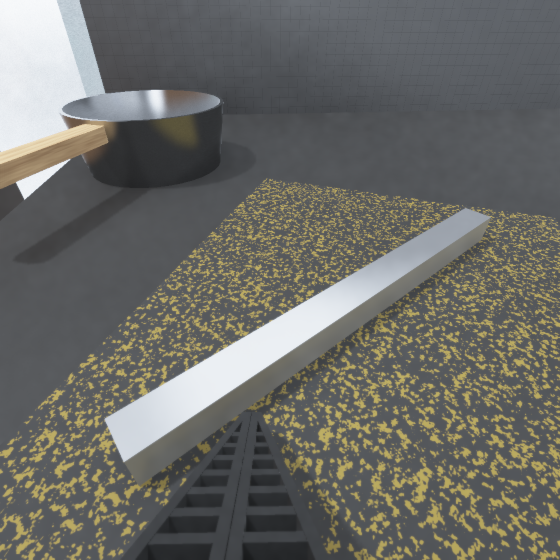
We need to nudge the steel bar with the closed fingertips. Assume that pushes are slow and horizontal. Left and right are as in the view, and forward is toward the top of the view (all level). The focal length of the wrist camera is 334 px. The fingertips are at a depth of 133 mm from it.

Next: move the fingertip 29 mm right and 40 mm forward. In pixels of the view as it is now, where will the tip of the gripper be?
(316, 348)

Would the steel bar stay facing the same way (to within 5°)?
Yes

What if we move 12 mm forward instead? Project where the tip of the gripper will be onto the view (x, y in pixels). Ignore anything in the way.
(253, 398)

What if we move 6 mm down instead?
(252, 433)

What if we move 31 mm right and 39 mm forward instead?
(320, 350)
